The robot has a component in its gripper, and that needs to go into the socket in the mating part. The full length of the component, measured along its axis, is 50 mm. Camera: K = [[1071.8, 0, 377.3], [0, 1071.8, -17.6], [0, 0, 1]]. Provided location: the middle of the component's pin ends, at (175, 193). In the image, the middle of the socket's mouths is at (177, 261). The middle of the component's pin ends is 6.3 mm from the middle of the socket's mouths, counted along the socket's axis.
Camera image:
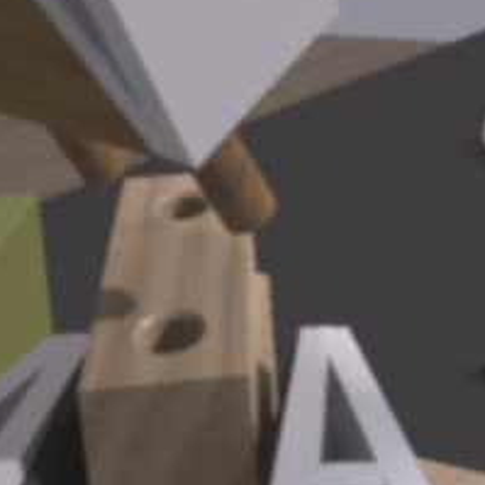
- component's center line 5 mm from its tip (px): (151, 156)
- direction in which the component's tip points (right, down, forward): [0.36, 0.79, 0.50]
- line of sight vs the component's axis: 55.8°
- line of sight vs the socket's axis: 58.6°
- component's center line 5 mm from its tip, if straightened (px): (171, 145)
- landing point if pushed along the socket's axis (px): (180, 250)
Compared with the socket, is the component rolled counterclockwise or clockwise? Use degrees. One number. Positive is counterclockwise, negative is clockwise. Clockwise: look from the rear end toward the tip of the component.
43.8
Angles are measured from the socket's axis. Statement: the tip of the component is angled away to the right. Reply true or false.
true
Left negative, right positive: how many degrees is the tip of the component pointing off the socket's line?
22.4°
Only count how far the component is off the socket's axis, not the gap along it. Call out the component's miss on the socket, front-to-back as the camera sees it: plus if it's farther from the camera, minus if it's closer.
+1.9 mm
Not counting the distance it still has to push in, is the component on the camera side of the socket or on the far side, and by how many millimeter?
On the far side, 1.9 mm.
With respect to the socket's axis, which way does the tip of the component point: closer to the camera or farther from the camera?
farther
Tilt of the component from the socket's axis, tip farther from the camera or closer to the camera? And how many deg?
9.4° farther
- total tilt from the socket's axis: 24.2°
